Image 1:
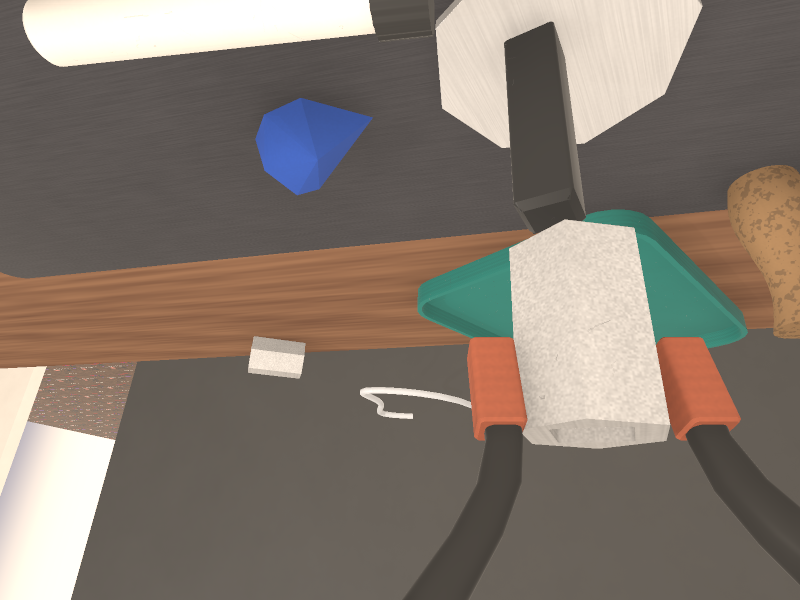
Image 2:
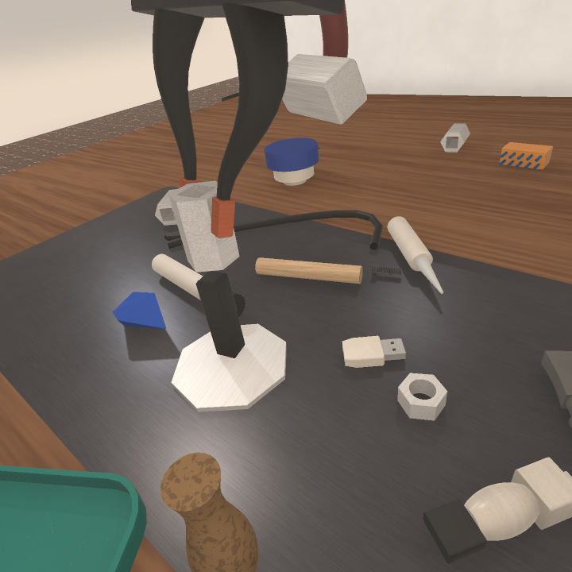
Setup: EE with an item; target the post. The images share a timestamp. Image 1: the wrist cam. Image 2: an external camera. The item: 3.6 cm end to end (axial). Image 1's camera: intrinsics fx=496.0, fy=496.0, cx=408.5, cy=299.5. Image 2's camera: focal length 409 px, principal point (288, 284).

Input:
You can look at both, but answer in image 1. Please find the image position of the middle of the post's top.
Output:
(550, 217)
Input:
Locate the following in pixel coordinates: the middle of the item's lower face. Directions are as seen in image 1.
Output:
(572, 254)
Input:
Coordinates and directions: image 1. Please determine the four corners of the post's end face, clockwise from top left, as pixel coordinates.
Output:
(519, 211), (570, 197), (581, 223), (533, 235)
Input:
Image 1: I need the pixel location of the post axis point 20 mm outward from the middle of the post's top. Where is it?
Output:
(559, 302)
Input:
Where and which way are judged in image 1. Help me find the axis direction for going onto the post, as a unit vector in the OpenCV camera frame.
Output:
[0.04, -0.91, 0.42]
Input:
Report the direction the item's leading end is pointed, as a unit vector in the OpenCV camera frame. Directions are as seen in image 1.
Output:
[0.05, -0.90, 0.43]
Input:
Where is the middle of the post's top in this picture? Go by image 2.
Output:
(211, 276)
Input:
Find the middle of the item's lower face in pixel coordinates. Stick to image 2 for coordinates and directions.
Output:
(213, 259)
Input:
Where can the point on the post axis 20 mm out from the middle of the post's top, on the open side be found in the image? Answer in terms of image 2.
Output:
(201, 242)
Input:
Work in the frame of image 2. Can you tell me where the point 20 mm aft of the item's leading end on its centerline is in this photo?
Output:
(204, 222)
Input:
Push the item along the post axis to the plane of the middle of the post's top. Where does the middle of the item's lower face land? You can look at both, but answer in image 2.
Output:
(218, 276)
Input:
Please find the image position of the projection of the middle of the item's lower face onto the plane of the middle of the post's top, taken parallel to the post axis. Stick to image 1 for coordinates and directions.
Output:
(567, 211)
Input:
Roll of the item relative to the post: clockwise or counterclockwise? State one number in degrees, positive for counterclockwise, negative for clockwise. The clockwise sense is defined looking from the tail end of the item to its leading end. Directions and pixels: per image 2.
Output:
-7
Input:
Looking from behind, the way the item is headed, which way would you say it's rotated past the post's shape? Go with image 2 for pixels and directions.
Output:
Clockwise.
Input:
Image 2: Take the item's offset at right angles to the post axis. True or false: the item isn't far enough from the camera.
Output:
True
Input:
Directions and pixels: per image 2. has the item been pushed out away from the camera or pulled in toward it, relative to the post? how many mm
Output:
pulled in toward the camera, 1.8 mm
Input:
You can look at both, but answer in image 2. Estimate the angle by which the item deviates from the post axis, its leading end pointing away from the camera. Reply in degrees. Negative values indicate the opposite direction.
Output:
-1
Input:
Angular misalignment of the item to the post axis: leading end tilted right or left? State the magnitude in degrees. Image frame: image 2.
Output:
1° left
